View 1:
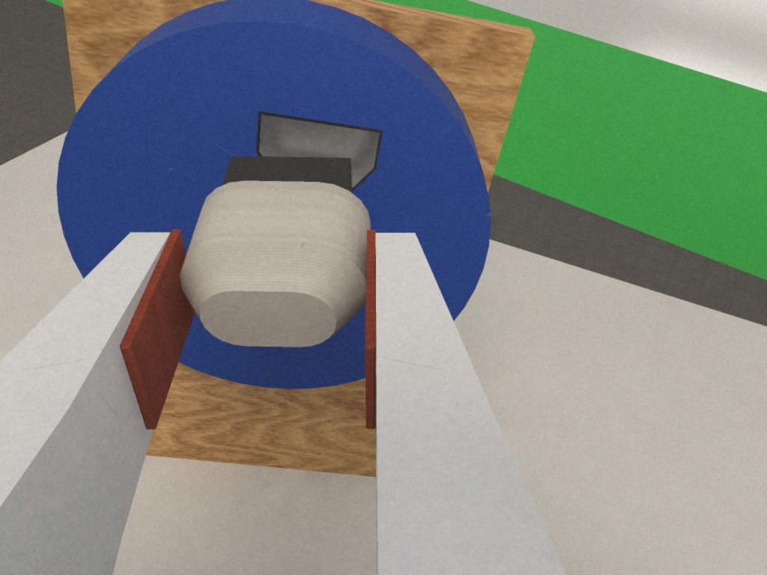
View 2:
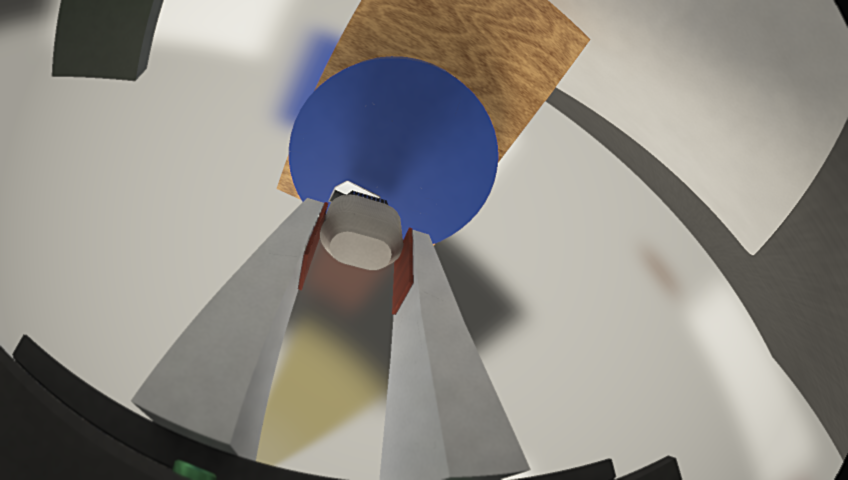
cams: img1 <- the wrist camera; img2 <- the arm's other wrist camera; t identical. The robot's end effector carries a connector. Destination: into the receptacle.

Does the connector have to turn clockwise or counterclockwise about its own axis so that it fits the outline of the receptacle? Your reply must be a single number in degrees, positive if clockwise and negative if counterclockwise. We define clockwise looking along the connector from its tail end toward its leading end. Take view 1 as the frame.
9
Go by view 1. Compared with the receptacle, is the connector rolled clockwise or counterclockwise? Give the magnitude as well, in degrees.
Counterclockwise, 9 deg
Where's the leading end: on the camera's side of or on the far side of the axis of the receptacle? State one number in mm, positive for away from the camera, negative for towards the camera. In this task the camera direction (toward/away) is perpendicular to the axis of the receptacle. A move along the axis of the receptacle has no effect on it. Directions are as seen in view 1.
2.9
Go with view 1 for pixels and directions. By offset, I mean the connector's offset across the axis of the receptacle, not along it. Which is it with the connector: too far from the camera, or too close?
Too far from the camera, 2.9 mm.
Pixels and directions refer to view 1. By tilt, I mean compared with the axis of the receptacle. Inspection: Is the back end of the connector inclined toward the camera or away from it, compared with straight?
The back end is inclined 8° away from the camera.
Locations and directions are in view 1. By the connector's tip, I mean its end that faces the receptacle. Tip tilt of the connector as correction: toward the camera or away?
As correction, the tip should be tilted 8° away from the camera.
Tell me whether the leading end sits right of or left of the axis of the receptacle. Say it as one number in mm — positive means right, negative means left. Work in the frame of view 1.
-3.1
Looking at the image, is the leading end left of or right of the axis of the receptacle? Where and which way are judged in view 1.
Left
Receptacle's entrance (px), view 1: (317, 153)
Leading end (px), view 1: (294, 182)
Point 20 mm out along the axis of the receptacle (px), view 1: (308, 213)
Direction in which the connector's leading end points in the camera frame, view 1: [0.02, -0.71, 0.70]
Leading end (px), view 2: (365, 207)
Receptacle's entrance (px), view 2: (357, 200)
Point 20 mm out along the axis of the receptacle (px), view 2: (349, 229)
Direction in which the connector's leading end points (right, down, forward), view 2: [-0.08, -0.51, 0.85]
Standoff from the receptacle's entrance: 6.6 mm
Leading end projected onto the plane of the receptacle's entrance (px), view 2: (367, 198)
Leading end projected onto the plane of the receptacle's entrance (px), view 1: (297, 164)
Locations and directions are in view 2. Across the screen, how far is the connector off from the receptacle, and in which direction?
3.7 mm to the right
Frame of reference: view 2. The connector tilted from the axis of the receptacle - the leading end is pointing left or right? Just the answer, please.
Left
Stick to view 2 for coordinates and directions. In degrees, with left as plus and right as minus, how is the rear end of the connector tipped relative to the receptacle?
-2°
